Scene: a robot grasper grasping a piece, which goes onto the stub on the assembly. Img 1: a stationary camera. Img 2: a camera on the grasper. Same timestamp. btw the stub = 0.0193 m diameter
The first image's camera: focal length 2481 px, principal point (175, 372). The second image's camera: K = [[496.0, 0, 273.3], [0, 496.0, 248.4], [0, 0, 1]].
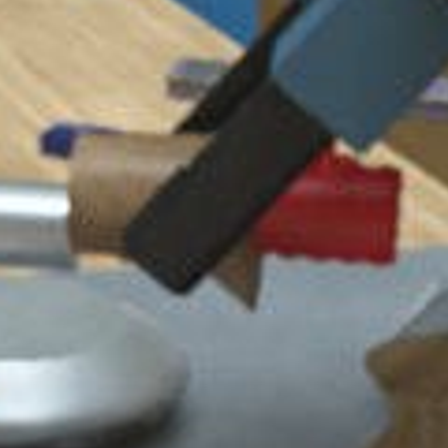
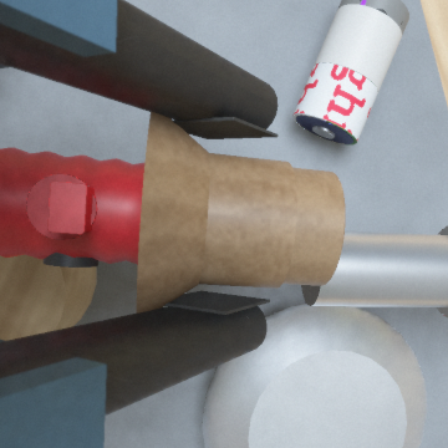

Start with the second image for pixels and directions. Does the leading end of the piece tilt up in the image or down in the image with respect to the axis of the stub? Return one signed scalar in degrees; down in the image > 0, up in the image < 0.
2.0
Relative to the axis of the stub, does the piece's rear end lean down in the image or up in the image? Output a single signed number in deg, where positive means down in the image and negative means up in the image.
-2.0
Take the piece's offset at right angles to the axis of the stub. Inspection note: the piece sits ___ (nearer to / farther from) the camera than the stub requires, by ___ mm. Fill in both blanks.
Nearer to, 12.4 mm
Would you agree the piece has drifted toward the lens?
Yes
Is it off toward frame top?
Yes
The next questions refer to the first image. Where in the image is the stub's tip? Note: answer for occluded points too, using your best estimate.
(79, 228)
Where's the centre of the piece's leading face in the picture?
(76, 193)
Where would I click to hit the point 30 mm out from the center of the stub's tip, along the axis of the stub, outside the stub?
(216, 237)
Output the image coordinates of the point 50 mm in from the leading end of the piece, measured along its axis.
(311, 210)
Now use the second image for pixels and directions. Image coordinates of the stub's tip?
(310, 267)
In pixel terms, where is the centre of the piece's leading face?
(325, 228)
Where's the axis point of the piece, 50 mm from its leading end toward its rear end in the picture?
(92, 209)
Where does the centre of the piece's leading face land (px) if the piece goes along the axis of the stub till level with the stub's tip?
(327, 229)
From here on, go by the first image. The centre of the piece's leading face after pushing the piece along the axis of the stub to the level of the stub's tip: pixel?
(73, 193)
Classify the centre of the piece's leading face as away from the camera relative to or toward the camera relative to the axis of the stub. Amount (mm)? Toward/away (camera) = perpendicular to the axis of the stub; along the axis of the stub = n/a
toward, 13.5 mm
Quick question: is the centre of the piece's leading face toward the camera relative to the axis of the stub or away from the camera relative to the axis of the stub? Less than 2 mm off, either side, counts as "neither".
toward
